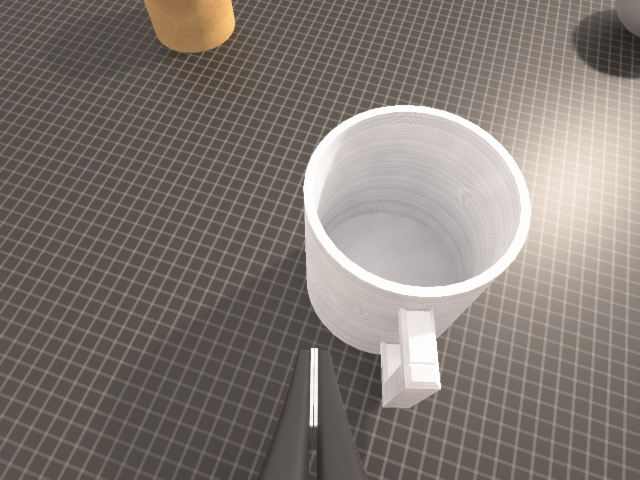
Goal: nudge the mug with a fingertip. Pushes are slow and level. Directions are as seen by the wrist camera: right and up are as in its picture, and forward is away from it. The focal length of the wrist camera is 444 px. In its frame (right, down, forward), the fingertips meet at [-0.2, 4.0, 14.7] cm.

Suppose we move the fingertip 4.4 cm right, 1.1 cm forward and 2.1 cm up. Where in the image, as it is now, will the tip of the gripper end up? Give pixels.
[436, 291]

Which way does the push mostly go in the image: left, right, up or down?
right

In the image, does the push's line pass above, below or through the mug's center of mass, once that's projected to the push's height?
Below it

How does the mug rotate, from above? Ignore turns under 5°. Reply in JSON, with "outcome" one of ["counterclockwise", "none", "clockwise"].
{"outcome": "counterclockwise"}

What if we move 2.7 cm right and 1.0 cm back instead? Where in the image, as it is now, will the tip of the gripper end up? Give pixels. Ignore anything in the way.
[402, 367]

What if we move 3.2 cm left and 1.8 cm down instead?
[218, 412]
